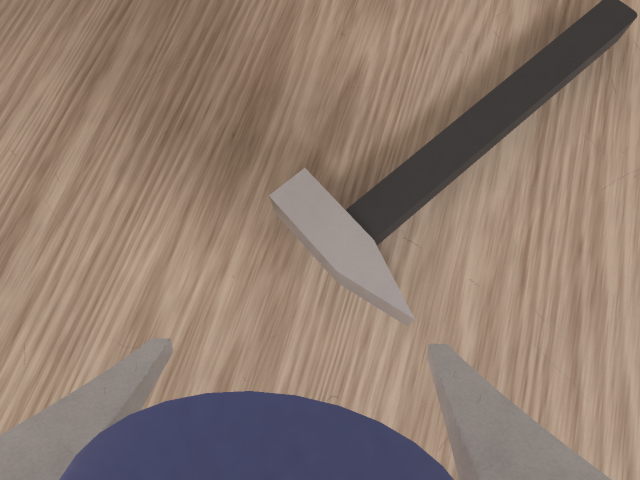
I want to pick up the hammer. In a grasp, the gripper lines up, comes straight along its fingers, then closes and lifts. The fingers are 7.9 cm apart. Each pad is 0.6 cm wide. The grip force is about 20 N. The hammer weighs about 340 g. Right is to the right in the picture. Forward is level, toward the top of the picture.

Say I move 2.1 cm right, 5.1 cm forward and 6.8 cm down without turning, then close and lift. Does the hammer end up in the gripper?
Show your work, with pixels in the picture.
Open fingertips: [273, 251] and [435, 253]
Their height above the table: 1.4 cm
Way in: clear.
The fingers overlap it by 1.5 cm from their tips.
Width at the pads: 3.5 cm
Once gripped, the pads press on it about 10° from head-on.
Weight: about 340 g
Center of mass: [357, 223]
The pads can hold that.
Answer: Yes

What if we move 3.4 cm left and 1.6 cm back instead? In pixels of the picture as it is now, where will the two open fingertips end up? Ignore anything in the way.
[55, 399] and [314, 406]

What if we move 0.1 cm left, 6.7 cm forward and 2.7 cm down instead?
[209, 187] and [400, 188]

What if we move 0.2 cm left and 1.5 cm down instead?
[180, 349] and [412, 354]

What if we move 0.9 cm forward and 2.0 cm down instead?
[194, 325] and [415, 329]

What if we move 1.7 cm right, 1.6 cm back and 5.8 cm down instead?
[257, 396] and [445, 401]

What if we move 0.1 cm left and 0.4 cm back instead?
[166, 357] and [423, 363]

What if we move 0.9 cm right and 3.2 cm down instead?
[225, 353] and [435, 357]

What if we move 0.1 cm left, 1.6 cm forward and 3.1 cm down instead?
[202, 311] and [405, 315]
